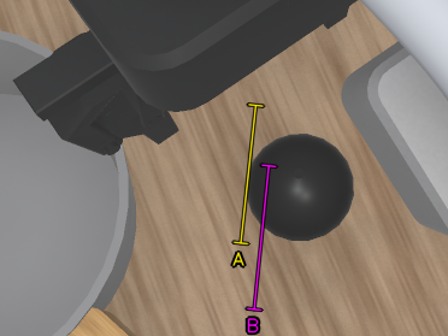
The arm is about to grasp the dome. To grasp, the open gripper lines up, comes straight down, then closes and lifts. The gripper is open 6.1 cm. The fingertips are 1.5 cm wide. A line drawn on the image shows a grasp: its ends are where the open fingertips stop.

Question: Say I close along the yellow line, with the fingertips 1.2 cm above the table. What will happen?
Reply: It slips out as the fingers close.
